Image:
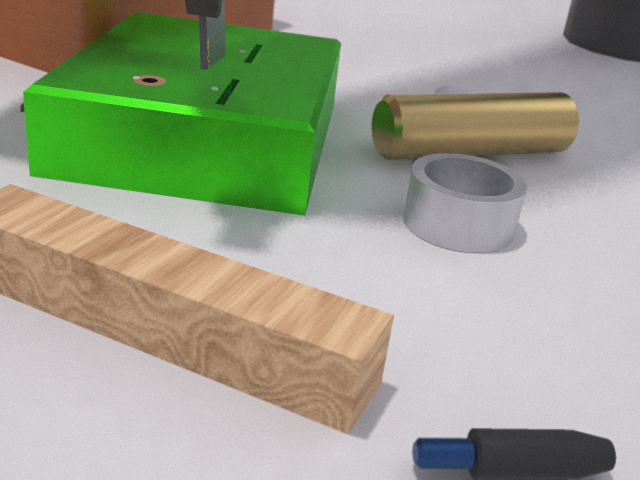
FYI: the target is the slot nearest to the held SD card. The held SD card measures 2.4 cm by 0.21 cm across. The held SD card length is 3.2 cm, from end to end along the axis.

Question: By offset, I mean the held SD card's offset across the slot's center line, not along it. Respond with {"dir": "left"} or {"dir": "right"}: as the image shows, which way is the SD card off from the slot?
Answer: {"dir": "left"}
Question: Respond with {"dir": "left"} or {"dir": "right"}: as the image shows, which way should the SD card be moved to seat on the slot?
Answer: {"dir": "right"}
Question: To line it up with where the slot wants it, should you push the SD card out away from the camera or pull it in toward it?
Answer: Pull in
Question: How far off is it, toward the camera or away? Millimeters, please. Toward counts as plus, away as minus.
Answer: -1.6 mm
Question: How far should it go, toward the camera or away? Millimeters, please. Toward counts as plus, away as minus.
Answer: +1.6 mm
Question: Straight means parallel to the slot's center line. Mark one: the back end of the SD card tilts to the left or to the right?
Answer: left
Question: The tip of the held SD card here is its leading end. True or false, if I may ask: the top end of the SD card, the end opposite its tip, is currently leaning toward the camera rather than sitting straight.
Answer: False
